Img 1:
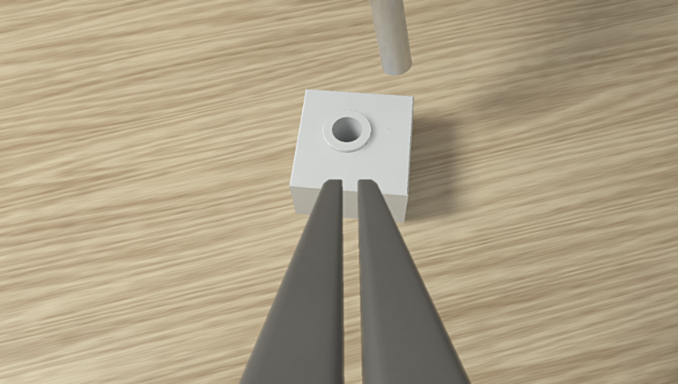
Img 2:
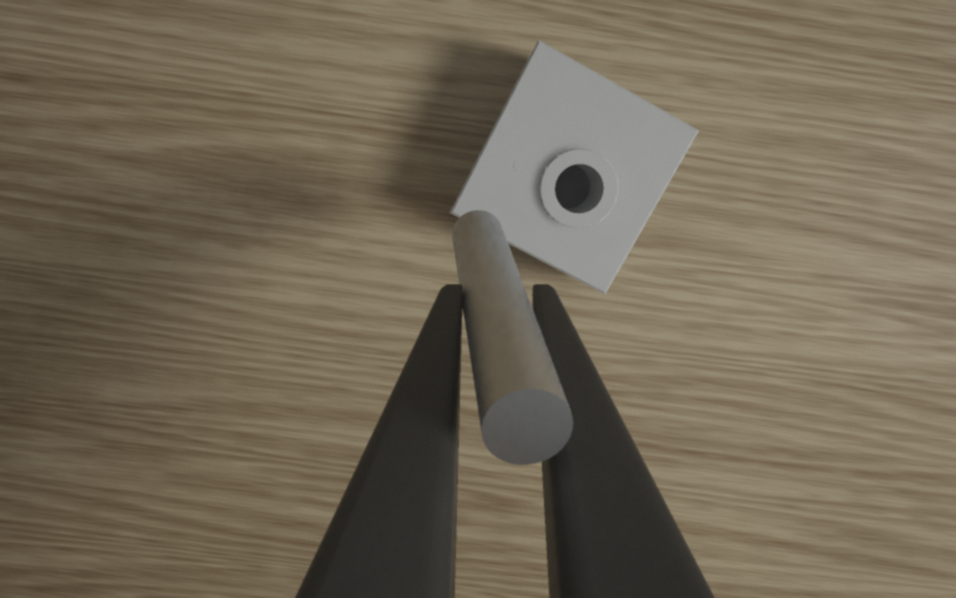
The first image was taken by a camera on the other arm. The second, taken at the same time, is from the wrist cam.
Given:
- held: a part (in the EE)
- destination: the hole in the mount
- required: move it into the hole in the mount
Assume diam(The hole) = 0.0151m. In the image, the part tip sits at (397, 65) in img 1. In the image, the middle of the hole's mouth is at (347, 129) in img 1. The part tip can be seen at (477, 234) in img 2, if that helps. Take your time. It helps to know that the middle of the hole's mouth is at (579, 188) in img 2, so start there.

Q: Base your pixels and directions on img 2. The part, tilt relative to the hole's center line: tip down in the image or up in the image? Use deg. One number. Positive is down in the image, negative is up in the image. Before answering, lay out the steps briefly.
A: Tip at (477, 234)
50 mm back along its center line: (498, 314)
If it were straight, that would be at (475, 259)
The difference has a component of 56.1 px down in the image
At about 4.76 px/mm, that's 56.1 / 4.76 = 11.8 mm
Its back end leans asin(11.8 / 50) = 14° that way, so its tip points up in the image
=> -14

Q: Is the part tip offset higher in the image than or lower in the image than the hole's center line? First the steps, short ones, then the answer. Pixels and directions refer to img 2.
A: Tip at (477, 234), hole at (579, 188)
Gap along the axis ≈ 20.3 mm
Pushed straight in, it lands at (478, 228)
Its miss has a component of 39.1 px down in the image
Scale that way ≈ 3.26 px/mm
Offset = 39.1 / 3.26 = 12.0 mm
=> Lower

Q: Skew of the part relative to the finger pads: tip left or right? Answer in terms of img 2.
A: Left

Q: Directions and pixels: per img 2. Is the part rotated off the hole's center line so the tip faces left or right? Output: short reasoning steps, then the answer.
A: Tip at (477, 234)
50 mm back along its center line: (498, 314)
If it were straight, that would be at (475, 259)
The difference has a component of 22.9 px right
At about 4.83 px/mm, that's 22.9 / 4.83 = 4.7 mm
Its back end leans asin(4.7 / 50) = 5° that way, so its tip points left
=> Left
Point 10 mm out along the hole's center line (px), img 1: (346, 117)
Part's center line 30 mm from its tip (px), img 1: (388, 12)
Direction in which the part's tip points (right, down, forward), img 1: [0.21, 0.61, 0.76]
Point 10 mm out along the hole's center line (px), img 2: (584, 189)
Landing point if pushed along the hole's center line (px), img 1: (394, 91)
